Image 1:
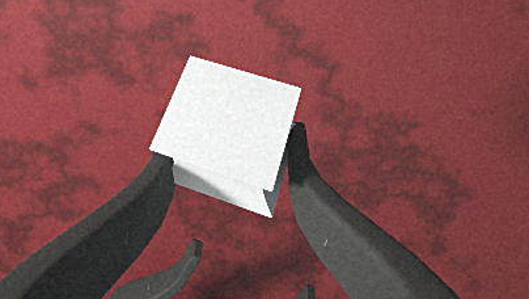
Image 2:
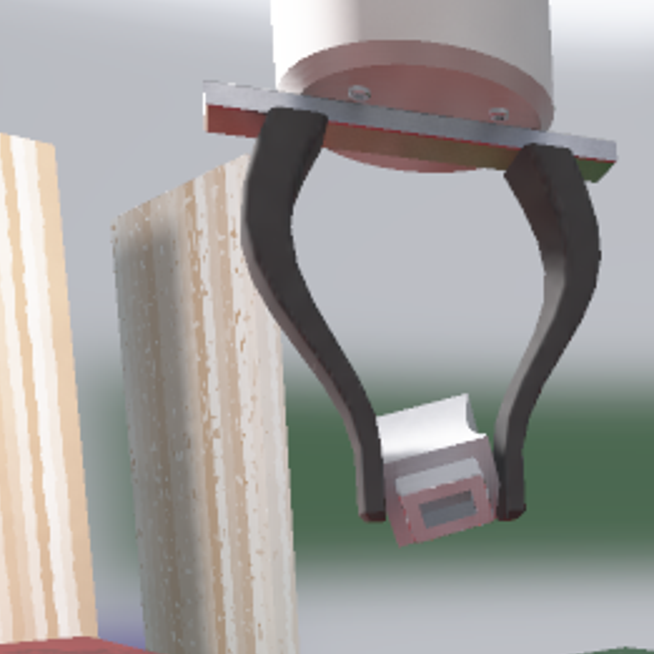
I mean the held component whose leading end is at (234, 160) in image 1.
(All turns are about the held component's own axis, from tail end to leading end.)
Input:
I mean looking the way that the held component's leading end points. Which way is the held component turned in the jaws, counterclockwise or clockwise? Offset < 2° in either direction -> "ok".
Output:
clockwise
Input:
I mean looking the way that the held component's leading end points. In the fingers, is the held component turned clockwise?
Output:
yes
